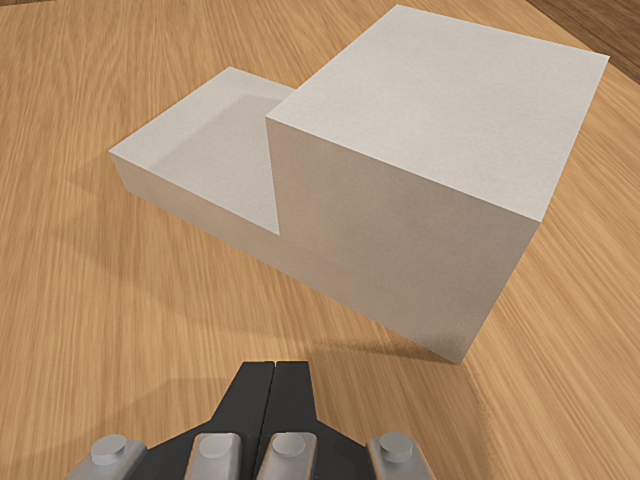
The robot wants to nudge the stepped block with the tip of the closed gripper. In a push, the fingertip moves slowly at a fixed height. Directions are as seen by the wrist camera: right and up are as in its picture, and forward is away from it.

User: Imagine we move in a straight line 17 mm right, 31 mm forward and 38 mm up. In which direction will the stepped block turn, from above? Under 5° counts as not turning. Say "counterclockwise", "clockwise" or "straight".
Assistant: straight
